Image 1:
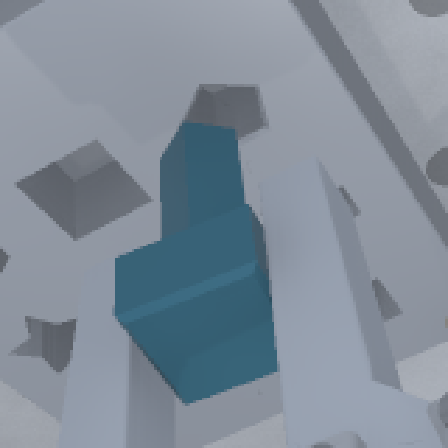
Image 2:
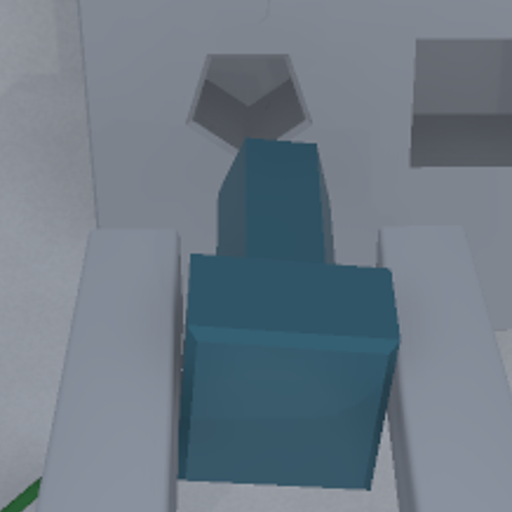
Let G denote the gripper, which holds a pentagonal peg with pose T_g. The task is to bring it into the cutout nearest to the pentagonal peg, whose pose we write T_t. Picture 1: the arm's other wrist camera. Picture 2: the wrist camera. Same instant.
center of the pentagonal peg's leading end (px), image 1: (203, 154)
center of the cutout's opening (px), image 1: (225, 117)
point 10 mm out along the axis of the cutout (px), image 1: (232, 156)
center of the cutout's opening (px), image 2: (249, 105)
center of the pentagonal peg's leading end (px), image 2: (276, 182)
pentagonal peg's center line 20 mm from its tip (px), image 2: (279, 284)
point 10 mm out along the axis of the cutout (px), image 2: (249, 141)
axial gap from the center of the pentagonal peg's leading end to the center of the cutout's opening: 12 mm
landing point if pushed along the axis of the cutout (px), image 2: (273, 138)
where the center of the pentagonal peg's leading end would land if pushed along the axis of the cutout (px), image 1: (196, 108)
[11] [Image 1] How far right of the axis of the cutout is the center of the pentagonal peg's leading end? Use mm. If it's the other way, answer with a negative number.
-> -5
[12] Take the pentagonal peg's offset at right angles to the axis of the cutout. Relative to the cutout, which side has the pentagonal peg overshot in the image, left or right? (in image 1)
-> Left
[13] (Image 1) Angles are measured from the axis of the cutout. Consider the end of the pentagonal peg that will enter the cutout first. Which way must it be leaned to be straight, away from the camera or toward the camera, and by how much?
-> Toward the camera, 5°
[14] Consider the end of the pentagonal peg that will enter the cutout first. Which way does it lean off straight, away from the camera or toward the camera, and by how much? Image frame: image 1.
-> Away from the camera, 5°
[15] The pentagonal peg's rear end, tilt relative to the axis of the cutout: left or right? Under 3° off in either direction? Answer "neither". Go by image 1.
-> neither
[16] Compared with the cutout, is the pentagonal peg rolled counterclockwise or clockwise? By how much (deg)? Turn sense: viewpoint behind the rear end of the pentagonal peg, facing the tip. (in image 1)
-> 6° clockwise
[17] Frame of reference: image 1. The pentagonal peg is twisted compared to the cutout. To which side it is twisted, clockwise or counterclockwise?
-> Clockwise
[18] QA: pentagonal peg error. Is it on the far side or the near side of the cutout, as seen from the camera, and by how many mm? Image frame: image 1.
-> Near side, 3 mm
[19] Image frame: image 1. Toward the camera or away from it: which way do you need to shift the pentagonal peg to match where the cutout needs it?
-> Away
